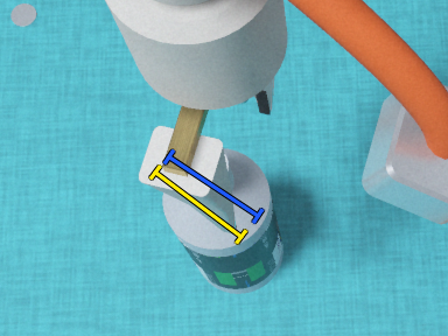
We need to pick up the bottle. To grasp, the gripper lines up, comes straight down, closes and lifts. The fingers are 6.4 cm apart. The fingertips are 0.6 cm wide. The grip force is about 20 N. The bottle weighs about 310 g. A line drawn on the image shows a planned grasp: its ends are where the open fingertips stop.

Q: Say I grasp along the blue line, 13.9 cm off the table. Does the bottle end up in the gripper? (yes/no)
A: yes
